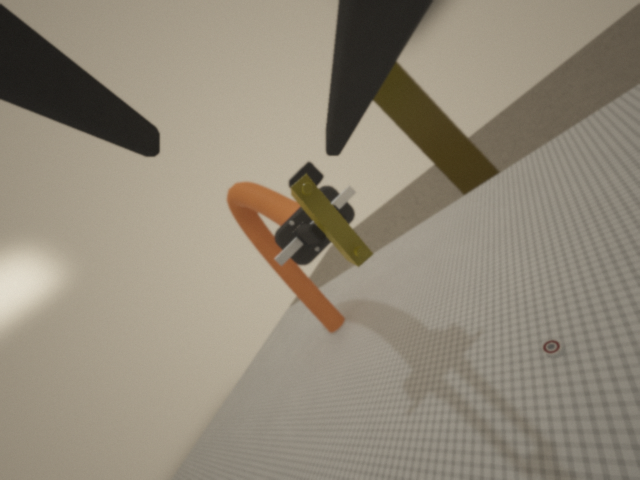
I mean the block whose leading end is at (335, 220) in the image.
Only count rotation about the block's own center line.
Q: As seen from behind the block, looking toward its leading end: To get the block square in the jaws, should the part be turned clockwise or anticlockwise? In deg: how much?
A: Clockwise, 4 degrees
